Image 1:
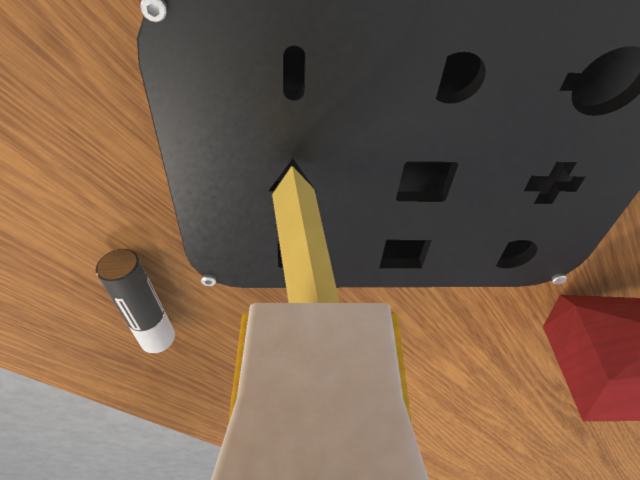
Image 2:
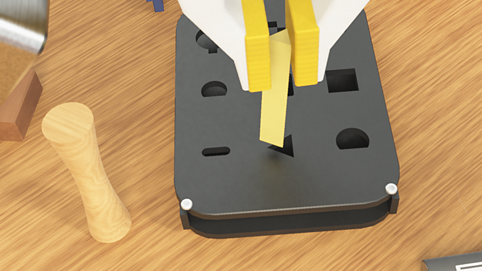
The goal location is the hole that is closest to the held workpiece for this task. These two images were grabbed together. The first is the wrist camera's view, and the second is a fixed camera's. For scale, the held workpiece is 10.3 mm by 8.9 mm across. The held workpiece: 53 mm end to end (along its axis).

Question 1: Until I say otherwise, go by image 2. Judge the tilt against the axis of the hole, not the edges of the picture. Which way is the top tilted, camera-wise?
Away from the camera.
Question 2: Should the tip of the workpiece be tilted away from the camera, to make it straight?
Yes
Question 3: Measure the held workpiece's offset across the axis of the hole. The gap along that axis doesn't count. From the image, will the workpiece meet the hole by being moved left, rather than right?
No
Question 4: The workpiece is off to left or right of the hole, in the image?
Left
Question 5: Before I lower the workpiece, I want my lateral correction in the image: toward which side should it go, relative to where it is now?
The right.
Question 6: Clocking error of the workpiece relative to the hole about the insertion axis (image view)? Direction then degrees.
CCW 3 deg
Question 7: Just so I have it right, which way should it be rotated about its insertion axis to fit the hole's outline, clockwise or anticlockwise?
Clockwise
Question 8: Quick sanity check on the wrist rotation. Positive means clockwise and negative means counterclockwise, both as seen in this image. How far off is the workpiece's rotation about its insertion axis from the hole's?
-3°
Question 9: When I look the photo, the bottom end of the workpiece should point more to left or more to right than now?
right
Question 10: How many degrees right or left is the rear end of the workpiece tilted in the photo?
5° right.
